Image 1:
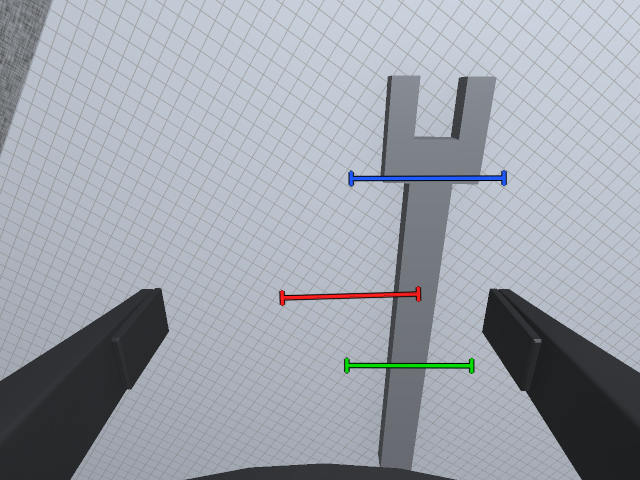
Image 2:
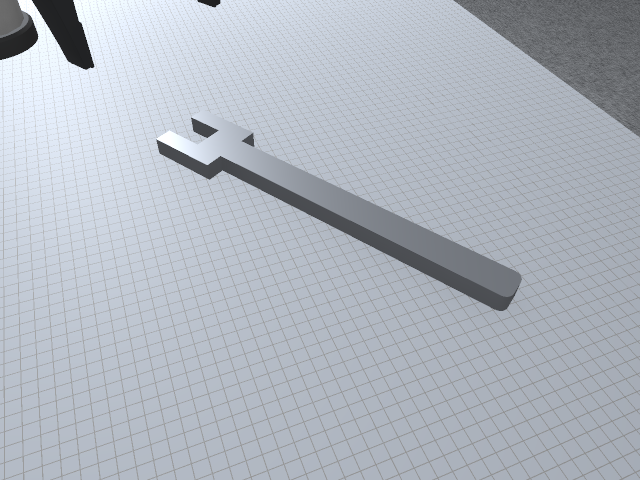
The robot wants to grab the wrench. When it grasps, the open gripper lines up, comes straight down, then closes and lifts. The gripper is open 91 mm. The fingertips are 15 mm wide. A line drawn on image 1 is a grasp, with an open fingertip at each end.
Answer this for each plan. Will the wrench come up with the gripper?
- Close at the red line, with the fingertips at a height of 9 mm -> No.
